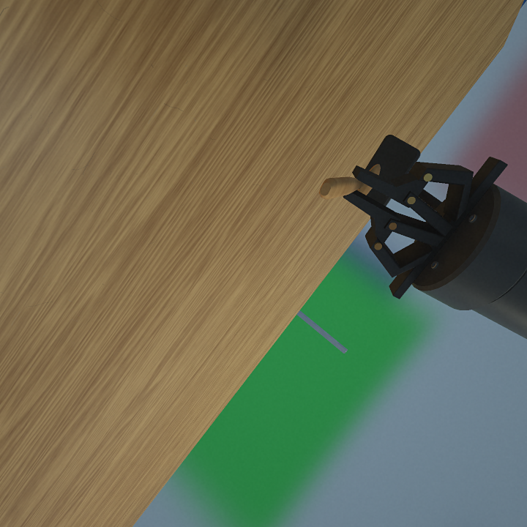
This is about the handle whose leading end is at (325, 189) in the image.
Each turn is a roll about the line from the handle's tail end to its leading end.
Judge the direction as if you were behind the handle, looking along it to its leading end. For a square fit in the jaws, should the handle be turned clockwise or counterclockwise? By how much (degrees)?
Counterclockwise, 4 degrees
